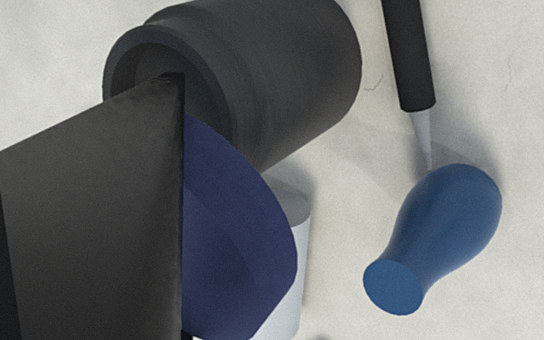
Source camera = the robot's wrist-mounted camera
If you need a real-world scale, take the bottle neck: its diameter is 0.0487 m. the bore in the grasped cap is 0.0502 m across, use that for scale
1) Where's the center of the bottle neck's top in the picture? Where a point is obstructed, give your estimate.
(162, 116)
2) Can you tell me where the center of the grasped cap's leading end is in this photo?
(190, 208)
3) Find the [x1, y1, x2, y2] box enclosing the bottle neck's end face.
[102, 29, 232, 196]
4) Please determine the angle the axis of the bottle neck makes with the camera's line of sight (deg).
47 degrees
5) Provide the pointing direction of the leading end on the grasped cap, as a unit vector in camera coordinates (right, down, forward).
[0.58, -0.58, 0.57]
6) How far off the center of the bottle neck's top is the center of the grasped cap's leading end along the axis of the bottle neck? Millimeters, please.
27.9 mm
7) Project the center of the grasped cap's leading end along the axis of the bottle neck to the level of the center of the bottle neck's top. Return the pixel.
(263, 162)
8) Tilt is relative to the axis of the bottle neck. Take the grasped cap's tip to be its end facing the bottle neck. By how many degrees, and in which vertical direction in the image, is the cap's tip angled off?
12° up
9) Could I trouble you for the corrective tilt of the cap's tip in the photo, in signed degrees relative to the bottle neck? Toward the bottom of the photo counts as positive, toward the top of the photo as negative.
+12°
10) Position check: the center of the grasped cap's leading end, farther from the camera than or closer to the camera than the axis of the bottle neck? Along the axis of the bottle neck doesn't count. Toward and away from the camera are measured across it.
closer
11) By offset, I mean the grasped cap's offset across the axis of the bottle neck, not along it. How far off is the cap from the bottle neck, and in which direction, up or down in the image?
22.2 mm down
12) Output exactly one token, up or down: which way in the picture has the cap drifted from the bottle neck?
down
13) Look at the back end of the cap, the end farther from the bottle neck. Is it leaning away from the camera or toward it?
Away
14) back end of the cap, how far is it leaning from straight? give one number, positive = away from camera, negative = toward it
+10°
